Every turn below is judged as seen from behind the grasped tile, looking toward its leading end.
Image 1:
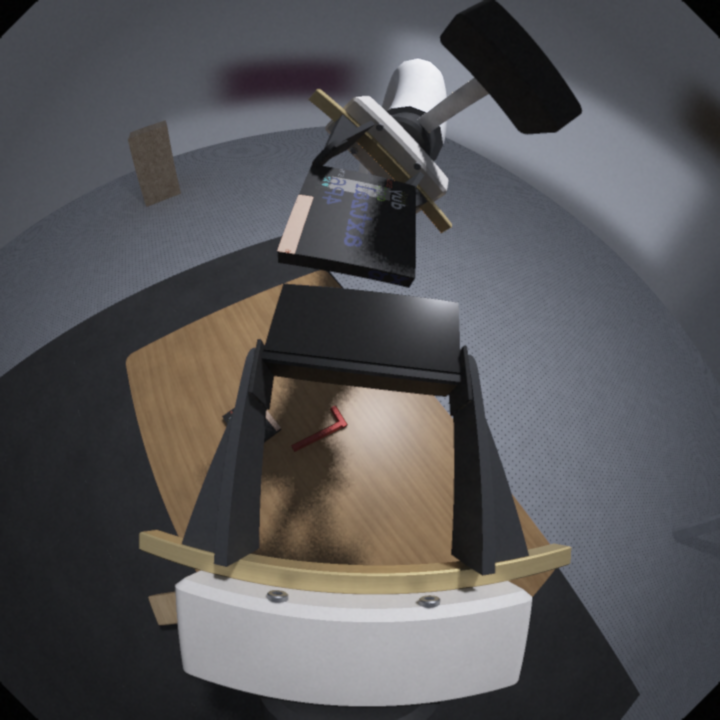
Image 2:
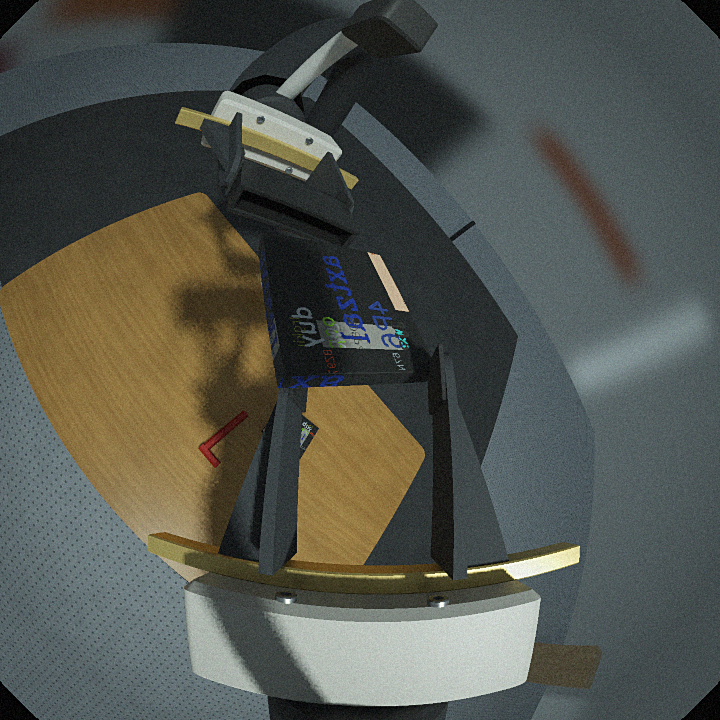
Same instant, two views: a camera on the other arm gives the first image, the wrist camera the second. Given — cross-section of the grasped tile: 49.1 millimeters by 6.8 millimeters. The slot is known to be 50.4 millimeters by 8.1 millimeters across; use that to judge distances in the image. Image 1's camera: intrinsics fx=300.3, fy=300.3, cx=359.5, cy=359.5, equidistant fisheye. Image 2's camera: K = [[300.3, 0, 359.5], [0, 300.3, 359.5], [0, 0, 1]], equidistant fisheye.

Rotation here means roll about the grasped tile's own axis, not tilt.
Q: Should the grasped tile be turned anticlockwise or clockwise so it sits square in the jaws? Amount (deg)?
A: 29° anticlockwise
